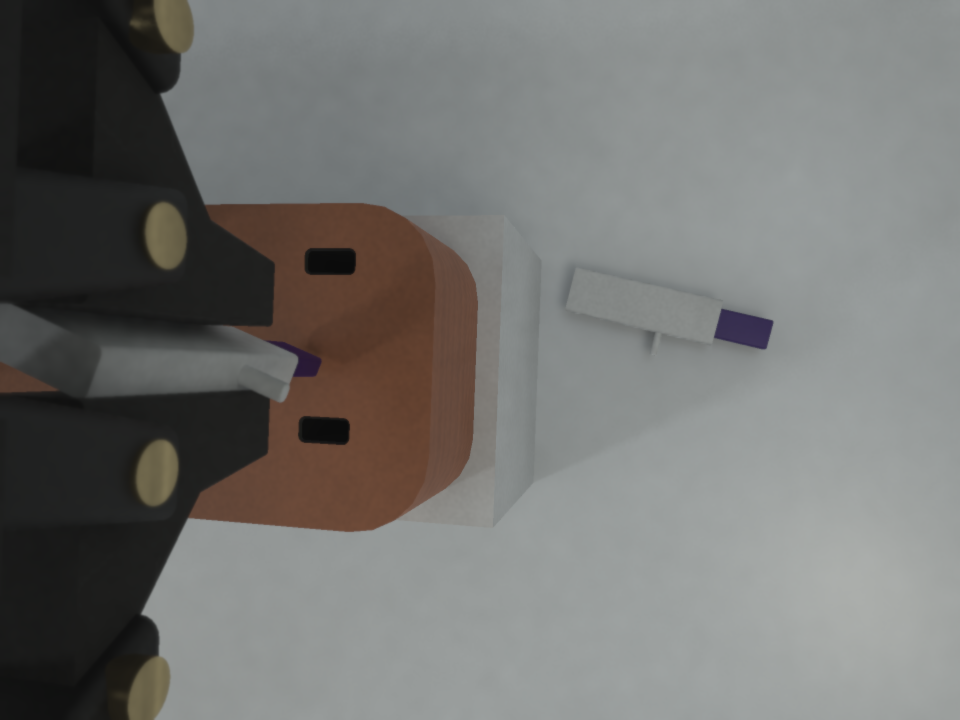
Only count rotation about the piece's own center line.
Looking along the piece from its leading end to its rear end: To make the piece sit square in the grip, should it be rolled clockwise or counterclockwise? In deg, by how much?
20.5 deg clockwise
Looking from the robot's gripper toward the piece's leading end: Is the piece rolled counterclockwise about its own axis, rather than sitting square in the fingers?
no
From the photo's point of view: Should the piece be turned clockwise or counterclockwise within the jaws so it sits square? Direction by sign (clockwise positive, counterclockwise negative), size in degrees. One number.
-20.5
